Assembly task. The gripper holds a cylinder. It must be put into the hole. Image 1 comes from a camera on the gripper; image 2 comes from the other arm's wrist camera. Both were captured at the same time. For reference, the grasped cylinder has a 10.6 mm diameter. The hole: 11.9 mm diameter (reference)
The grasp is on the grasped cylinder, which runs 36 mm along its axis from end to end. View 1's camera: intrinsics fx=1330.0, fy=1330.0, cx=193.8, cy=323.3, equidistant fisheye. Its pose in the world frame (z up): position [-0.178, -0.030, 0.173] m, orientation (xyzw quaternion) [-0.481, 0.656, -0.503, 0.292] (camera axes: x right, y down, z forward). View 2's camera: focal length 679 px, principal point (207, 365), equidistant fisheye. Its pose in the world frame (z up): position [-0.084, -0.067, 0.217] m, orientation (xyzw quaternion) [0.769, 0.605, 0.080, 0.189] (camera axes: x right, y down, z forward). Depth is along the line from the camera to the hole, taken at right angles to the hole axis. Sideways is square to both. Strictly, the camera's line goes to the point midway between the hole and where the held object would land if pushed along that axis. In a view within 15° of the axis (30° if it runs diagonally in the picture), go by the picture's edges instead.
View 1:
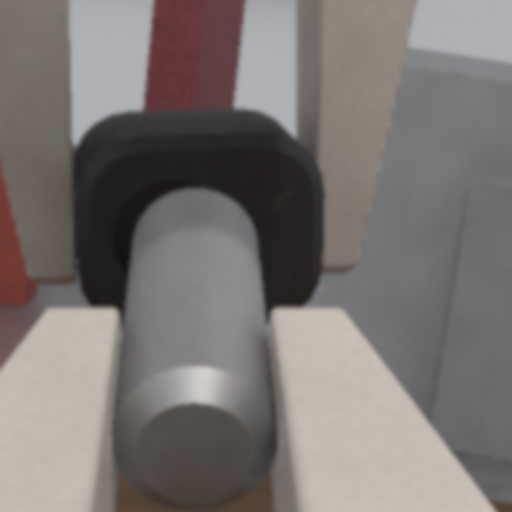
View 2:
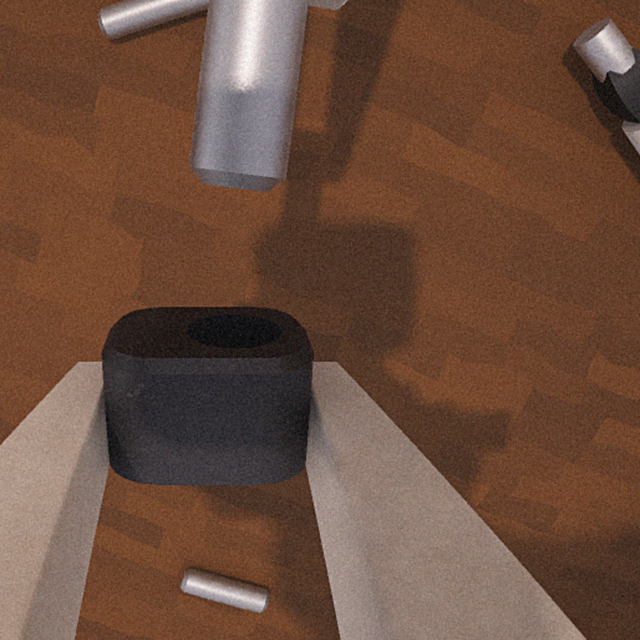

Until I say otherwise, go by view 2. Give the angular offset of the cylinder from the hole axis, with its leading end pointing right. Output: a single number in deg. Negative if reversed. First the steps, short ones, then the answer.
Leading end at (235, 186)
10 mm back along its center line: (246, 97)
If it were straight, that would be at (236, 95)
The difference has a component of 10.7 px right
At about 9.33 px/mm, that's 10.7 / 9.33 = 1.1 mm
Its back end leans asin(1.1 / 10) = 6° that way, so its leading end points left
Answer: -6
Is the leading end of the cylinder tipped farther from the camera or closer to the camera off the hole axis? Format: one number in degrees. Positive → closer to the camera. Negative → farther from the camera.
6
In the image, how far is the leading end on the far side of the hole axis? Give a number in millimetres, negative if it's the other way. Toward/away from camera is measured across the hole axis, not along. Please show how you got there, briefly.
View 2: leading end at (235, 186), hole at (234, 330)
View 1: leading end at (195, 240), hole at (171, 237)
Let g be the gap along the axis, d the offset away from view 2's camera, and s the offset to the right in view 2
s ≈ -0.1 mm
In view 2 it looks 15.7 mm out along the axis: 0.94 g + 0.35 d = 15.7
In view 1 it looks 1.0 mm out along the axis: 0.28 g + 0.89 d - 0.36 s = 1.0
Solving: g = 18.5 mm, d = -4.7 mm
Answer: -4.7
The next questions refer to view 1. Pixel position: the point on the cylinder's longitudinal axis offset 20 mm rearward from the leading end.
(194, 340)
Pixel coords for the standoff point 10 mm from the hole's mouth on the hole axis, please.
(181, 264)
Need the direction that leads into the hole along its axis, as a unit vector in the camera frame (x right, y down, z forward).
[-0.12, -0.32, 0.94]
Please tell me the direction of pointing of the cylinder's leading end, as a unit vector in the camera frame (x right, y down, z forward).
[0.00, -0.43, 0.90]
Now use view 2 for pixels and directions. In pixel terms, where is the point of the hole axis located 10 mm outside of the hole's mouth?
(235, 251)
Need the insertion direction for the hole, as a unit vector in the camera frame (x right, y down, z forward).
[0.00, 0.92, 0.40]
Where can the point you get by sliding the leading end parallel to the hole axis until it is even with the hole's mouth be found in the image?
(233, 344)
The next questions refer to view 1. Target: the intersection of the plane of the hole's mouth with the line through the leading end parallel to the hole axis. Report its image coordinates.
(173, 191)
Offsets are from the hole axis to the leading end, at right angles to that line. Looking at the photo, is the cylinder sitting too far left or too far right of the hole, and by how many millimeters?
Too far right, 2.0 mm
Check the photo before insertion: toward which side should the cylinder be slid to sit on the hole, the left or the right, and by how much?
The left, 2.0 mm
